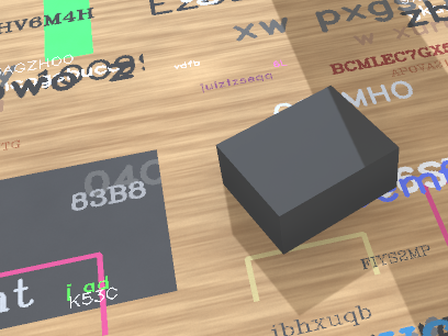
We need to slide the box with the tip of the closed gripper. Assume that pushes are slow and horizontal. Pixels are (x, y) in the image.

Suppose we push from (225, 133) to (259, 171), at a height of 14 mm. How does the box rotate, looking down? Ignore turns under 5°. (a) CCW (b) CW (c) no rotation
a
